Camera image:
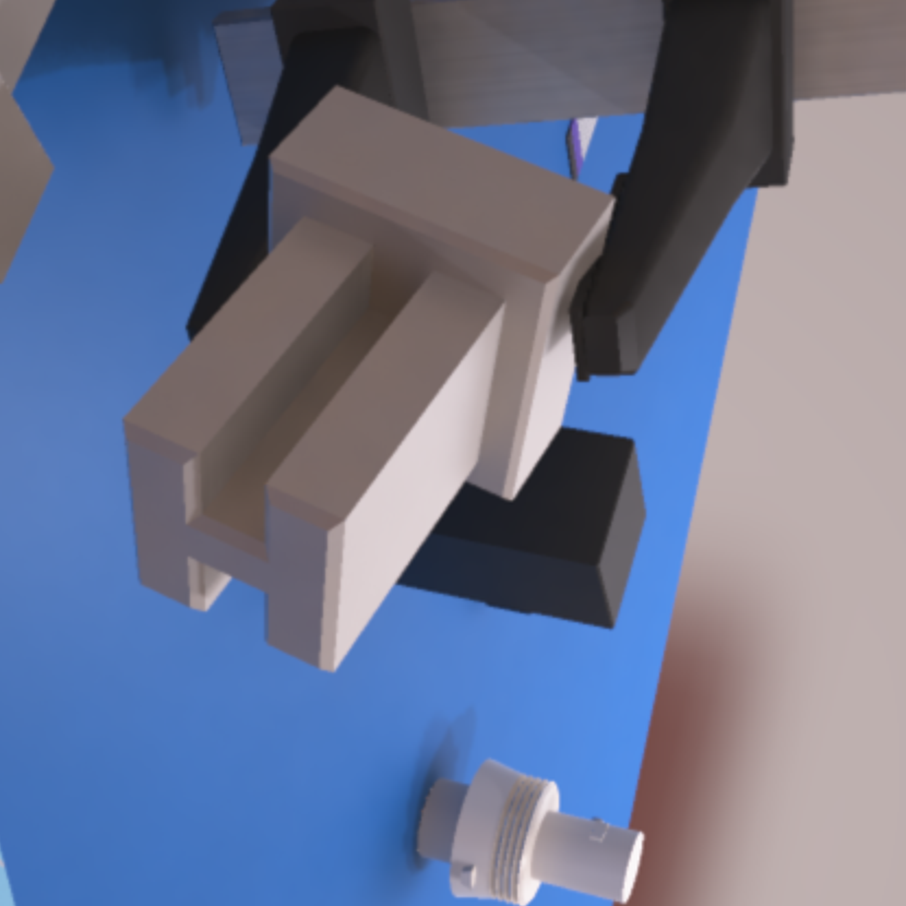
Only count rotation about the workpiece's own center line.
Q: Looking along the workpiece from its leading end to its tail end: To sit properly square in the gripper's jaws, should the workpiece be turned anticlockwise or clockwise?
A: Anticlockwise

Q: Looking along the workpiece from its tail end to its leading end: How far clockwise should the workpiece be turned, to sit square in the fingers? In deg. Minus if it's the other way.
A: 19

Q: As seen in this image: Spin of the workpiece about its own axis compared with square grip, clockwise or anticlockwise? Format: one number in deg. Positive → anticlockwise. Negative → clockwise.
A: -19
